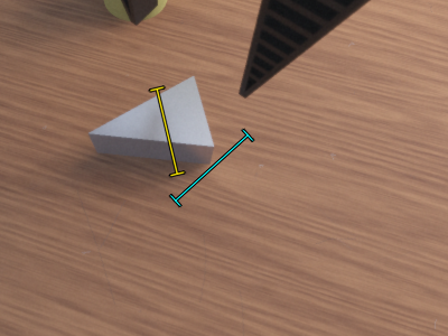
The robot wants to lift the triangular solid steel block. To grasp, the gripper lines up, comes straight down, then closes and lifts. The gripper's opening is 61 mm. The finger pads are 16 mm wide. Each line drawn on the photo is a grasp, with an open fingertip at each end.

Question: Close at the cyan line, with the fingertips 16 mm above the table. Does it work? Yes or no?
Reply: No
